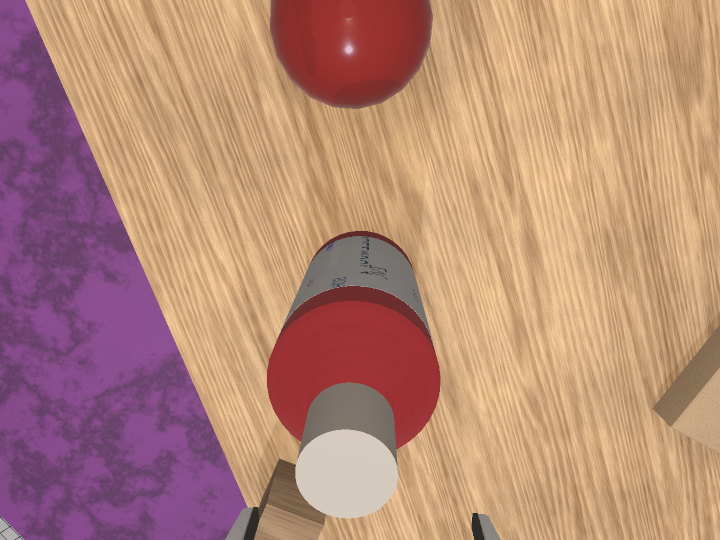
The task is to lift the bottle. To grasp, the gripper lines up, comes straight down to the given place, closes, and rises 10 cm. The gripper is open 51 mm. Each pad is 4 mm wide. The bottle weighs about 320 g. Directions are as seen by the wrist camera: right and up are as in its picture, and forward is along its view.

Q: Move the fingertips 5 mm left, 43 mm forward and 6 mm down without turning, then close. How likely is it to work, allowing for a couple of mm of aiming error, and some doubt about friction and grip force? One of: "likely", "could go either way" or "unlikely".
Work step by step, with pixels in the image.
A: Open fingertips: [267, 471] and [427, 475]
Their height above the table: 155 mm
Way in: clear.
The fingers overlap it by 22 mm from their tips.
They meet a corner or a slope.
That's too steep for friction to hold.
Answer: unlikely
